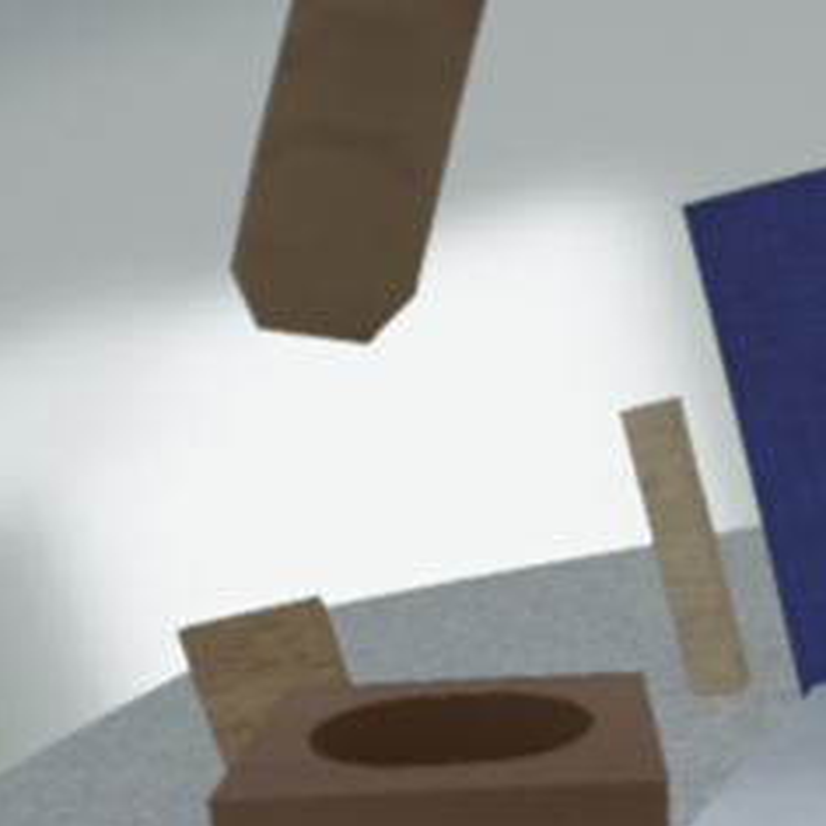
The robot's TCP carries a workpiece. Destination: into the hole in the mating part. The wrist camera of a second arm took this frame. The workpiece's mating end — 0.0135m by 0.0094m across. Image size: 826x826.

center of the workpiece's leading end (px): (312, 338)
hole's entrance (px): (449, 726)
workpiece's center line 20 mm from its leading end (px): (372, 66)
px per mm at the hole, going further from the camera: 4.1
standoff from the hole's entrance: 28.7 mm
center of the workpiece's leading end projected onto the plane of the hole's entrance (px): (342, 730)

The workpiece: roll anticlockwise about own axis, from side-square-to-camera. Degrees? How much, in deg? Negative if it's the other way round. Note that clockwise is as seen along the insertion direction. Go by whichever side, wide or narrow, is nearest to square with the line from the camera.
-11

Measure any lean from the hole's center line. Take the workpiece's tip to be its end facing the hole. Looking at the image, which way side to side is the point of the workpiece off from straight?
Left

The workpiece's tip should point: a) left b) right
b
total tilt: 14 degrees
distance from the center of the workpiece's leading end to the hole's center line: 8.2 mm
